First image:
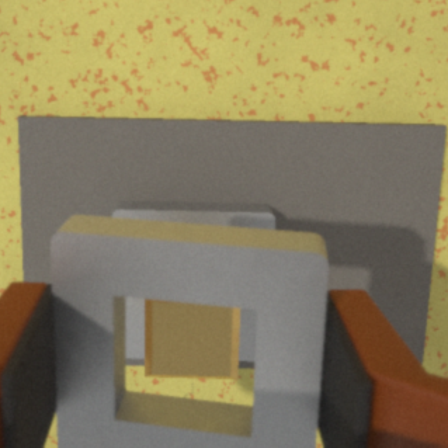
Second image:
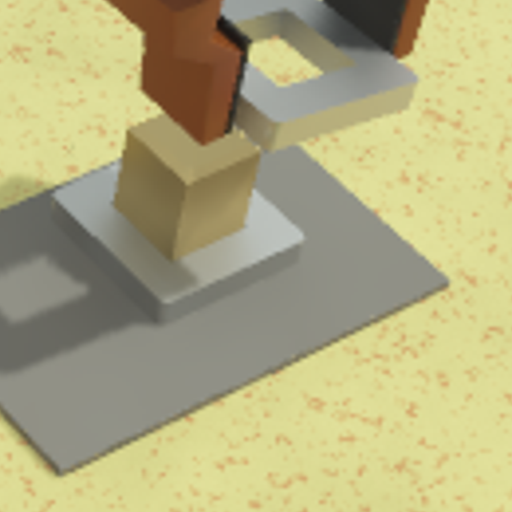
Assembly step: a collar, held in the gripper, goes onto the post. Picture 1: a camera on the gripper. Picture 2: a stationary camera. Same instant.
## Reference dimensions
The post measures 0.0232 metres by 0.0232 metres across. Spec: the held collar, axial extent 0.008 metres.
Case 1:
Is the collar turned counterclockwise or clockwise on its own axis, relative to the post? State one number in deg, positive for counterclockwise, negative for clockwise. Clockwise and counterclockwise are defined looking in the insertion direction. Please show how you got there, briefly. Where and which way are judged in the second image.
Across its leading end, its midline runs from (210, 22) to (341, 130)
Matched to the post, that would run from (210, 22) to (341, 130)
So it's rolled about 0°
Answer: 0

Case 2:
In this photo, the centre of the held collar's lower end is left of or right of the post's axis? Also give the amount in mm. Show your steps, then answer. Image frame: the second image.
Leading end at (274, 75), post at (195, 133)
Gap along the axis ≈ 32.8 mm
Pushed straight on, it lands at (250, 180)
Its miss has a component of 63.2 px right
Scale that way ≈ 4.22 px/mm
Offset = 63.2 / 4.22 = 15.0 mm
Answer: right, 15.0 mm

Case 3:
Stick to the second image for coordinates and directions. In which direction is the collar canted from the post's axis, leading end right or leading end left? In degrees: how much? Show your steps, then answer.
Leading end at (274, 75)
10 mm back along its center line: (285, 39)
If it were straight, that would be at (282, 42)
The difference has a component of 3.2 px right
At about 4.46 px/mm, that's 3.2 / 4.46 = 0.7 mm
Its rear end leans asin(0.7 / 10) = 4° that way, so its leading end points left
Answer: left, 4°

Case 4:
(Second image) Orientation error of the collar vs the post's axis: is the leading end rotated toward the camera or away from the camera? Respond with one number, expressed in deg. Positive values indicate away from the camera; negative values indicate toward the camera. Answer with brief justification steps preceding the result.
Leading end at (274, 75)
10 mm back along its center line: (285, 39)
If it were straight, that would be at (282, 42)
The difference has a component of 3.6 px away from the camera
At about 2.77 px/mm, that's 3.6 / 2.77 = 1.3 mm
Its rear end leans asin(1.3 / 10) = 7° that way, so its leading end points toward the camera
Answer: -7

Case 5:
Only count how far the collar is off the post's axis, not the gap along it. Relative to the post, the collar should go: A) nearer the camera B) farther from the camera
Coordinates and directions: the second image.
B

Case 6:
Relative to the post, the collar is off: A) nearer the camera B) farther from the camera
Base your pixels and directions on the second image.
A
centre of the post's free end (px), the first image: (192, 339)
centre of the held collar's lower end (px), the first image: (190, 340)
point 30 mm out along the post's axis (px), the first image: (191, 425)
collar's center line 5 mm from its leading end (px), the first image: (185, 356)
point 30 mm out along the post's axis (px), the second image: (215, 38)
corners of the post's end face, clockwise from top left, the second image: (139, 123), (201, 97), (251, 143), (190, 170)
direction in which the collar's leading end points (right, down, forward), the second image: [-0.15, 0.77, 0.62]
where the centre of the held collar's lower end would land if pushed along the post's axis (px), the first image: (190, 263)
